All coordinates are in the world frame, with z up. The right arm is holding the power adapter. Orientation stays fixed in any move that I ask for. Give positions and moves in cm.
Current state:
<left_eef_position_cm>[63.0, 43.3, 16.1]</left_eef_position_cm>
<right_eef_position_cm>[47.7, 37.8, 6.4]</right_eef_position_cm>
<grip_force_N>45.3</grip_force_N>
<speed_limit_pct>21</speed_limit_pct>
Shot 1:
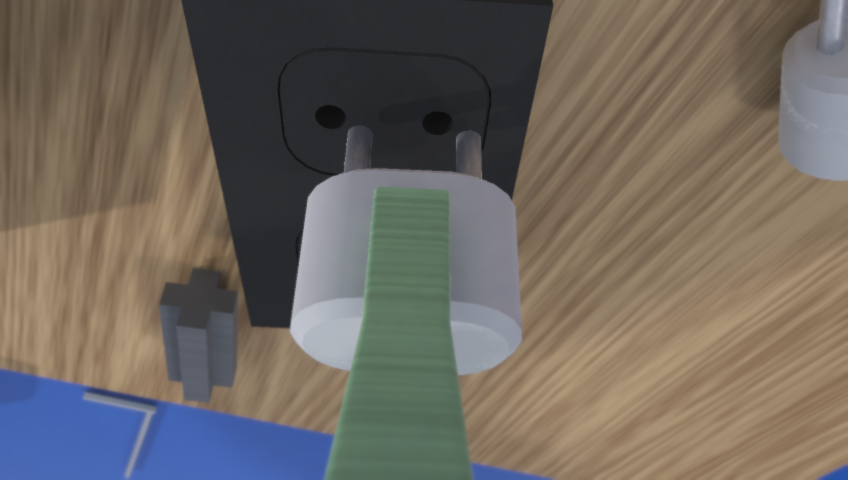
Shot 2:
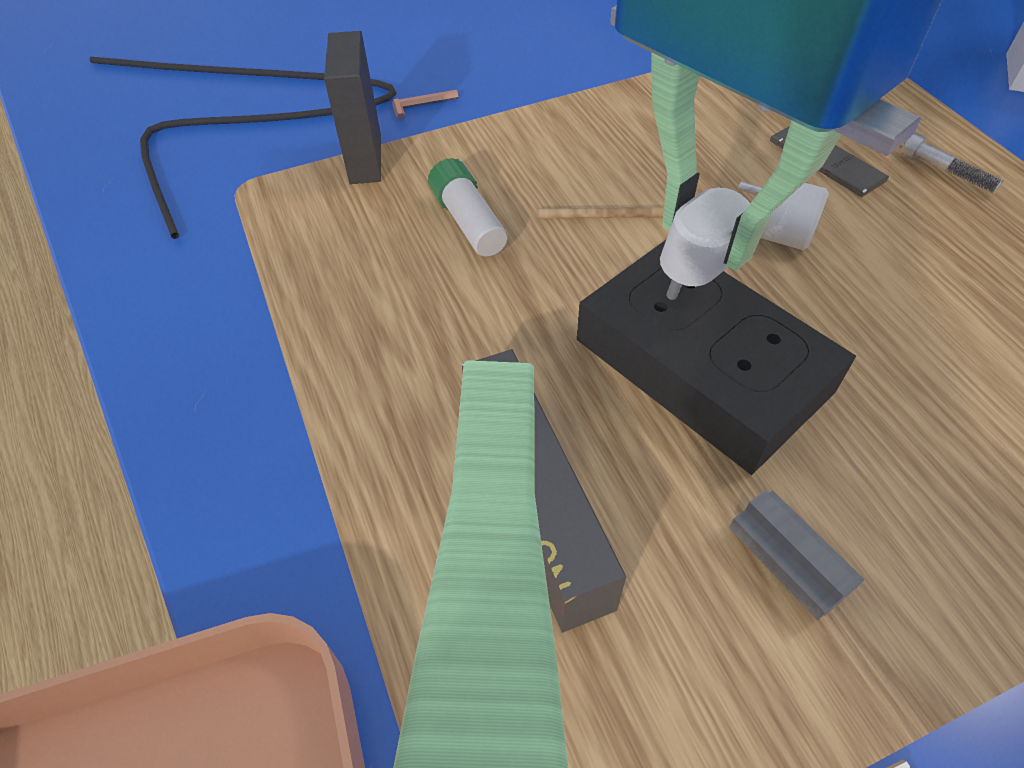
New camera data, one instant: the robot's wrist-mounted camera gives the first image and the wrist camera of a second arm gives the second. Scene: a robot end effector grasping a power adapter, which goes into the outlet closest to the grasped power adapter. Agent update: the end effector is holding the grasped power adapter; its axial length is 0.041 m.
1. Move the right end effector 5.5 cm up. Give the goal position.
[47.7, 37.8, 11.9]
